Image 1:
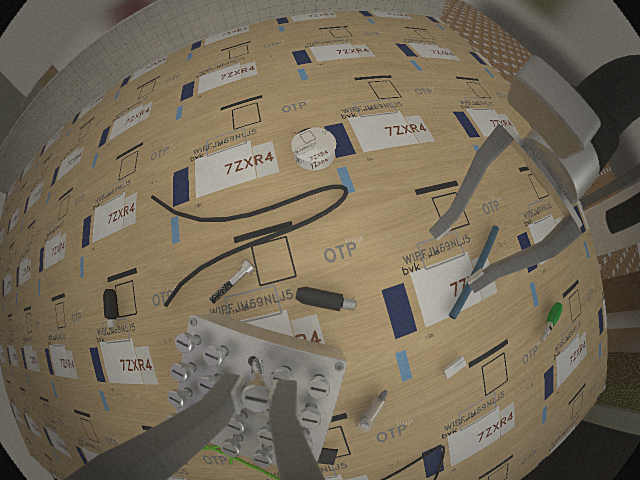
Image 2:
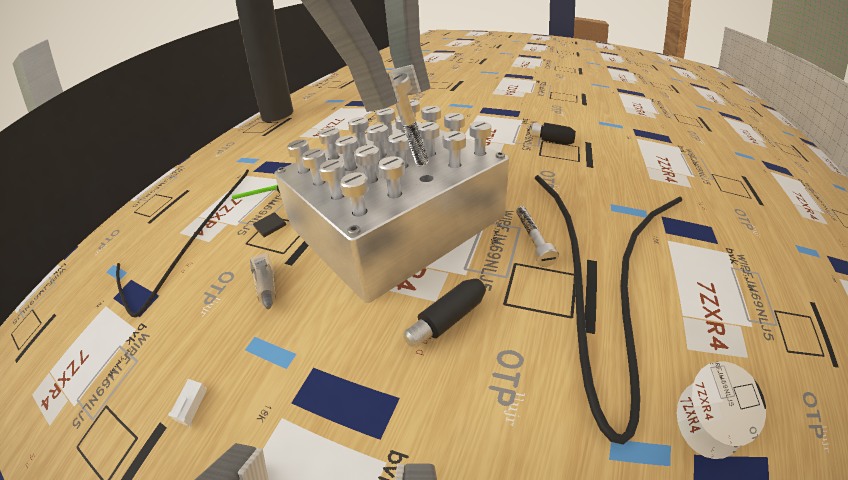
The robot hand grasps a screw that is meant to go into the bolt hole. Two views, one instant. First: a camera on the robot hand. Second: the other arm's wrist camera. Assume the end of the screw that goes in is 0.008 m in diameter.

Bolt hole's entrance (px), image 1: (253, 361)
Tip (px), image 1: (258, 362)
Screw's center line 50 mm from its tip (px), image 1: (256, 394)
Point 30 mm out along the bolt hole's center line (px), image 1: (240, 372)
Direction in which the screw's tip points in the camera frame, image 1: [-0.23, 0.19, 0.96]
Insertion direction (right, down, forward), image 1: [0.01, 0.25, 0.97]
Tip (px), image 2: (422, 162)
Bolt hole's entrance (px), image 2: (426, 178)
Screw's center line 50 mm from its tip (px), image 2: (397, 88)
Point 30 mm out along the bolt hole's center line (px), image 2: (423, 134)
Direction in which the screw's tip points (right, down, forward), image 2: [0.25, 0.64, 0.73]
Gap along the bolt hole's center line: 16.0 mm
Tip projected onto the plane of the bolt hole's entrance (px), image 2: (424, 185)
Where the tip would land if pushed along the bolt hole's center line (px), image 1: (263, 357)
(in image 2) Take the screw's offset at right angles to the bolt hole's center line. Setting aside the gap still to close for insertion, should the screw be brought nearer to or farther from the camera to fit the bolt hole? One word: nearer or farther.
farther
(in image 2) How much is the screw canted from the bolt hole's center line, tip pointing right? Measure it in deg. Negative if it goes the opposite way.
11.4
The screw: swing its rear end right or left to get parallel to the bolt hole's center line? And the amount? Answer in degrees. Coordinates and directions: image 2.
Right, 11.4°
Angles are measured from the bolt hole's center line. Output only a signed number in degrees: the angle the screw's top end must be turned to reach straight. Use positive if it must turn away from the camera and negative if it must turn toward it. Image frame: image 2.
9.1
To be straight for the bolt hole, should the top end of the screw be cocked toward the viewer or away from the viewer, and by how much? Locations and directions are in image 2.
Away from the viewer, 9.1°
